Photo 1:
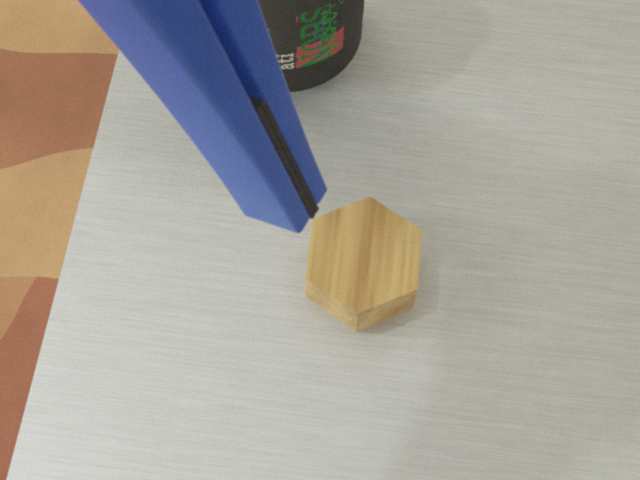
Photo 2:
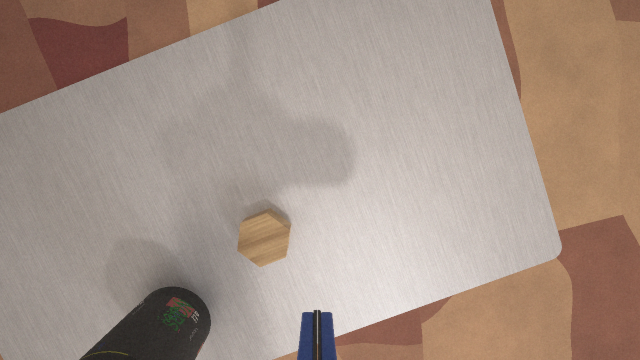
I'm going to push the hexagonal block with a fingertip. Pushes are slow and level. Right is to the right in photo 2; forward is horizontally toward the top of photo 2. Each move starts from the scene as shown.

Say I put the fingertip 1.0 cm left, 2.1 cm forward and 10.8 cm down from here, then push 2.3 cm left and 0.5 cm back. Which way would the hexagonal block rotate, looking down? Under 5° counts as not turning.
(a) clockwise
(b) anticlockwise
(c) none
b

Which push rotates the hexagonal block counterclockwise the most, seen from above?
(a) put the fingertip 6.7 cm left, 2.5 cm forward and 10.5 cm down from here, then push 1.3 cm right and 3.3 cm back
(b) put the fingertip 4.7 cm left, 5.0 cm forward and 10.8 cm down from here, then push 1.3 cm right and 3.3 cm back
(a)

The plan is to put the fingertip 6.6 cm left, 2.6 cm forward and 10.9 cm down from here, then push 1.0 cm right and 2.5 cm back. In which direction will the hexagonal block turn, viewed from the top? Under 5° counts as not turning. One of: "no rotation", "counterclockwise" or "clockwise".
counterclockwise

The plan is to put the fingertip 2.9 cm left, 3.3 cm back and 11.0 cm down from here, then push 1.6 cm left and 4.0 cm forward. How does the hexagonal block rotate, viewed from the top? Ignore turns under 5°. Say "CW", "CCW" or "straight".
CW
